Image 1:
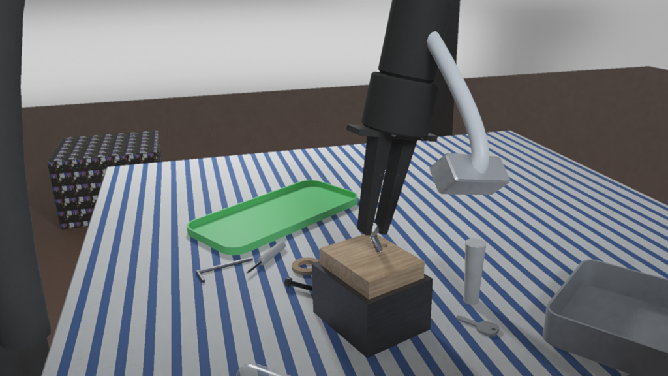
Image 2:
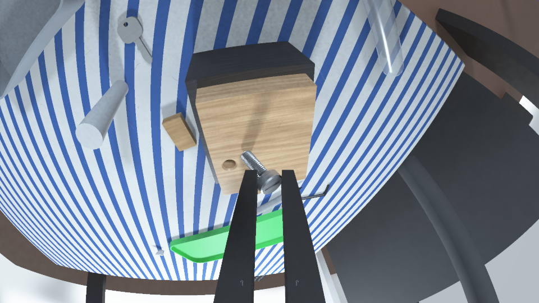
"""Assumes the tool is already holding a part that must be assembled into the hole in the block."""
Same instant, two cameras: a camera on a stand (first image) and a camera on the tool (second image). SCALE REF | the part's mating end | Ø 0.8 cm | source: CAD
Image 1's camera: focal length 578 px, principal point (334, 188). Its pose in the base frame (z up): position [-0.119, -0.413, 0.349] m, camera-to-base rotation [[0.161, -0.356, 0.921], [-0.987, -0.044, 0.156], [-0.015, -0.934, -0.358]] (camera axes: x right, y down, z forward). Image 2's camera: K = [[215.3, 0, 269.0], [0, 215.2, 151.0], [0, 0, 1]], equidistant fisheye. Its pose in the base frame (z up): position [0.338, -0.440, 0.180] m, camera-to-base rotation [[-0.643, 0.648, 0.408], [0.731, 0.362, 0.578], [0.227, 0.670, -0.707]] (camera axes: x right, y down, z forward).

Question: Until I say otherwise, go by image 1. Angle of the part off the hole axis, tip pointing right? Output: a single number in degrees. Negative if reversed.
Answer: 18
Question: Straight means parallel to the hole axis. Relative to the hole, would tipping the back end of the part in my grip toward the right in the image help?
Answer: Yes
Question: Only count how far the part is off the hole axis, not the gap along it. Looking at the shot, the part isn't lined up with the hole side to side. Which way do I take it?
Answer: Right
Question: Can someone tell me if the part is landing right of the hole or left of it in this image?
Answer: It's landing left of it.
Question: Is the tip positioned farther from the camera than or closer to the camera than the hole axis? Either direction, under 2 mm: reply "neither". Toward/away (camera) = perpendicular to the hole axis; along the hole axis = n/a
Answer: Closer
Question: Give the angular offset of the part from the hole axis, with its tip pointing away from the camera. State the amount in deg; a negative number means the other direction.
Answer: 12
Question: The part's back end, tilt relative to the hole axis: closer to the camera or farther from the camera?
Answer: Closer
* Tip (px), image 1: (379, 250)
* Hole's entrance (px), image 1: (383, 245)
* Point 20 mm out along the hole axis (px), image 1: (383, 227)
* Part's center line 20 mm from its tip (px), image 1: (373, 235)
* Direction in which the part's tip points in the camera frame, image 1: [0.34, 0.80, 0.49]
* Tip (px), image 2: (245, 154)
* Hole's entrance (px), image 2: (229, 165)
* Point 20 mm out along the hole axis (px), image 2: (232, 188)
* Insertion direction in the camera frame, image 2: [-0.23, -0.67, 0.71]
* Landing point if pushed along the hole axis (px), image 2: (245, 153)
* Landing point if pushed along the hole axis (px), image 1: (379, 251)
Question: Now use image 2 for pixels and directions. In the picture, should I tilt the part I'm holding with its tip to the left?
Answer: No
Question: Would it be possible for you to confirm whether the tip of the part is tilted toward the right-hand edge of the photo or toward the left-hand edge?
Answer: It is tilted toward the left-hand edge.
